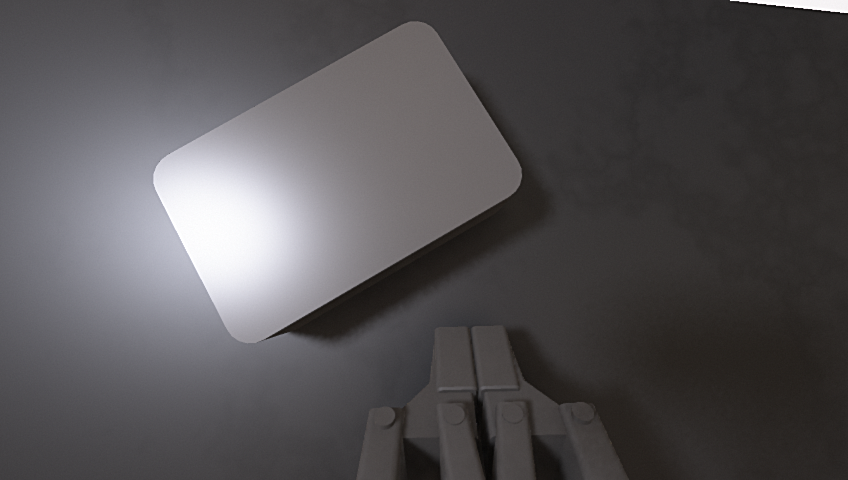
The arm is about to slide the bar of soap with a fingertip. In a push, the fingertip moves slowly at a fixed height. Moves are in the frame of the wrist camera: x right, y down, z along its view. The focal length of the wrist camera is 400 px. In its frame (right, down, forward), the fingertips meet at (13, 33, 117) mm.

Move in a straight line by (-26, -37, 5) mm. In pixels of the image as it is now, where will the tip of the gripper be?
(380, 226)

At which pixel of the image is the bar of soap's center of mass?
(346, 187)

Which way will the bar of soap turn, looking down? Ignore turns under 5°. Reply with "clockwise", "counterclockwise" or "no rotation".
no rotation
